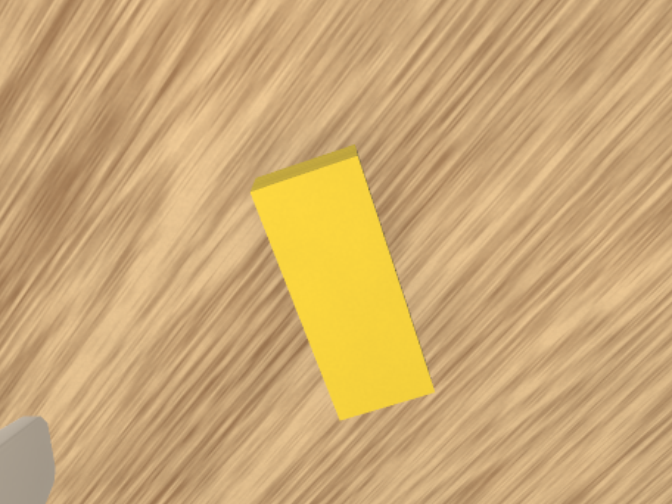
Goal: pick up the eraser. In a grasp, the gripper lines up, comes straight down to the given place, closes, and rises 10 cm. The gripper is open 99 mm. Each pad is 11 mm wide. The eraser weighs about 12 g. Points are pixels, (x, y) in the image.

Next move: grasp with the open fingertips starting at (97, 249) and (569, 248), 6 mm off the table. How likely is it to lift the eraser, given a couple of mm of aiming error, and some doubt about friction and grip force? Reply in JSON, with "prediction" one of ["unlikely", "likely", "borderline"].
{"prediction": "likely"}
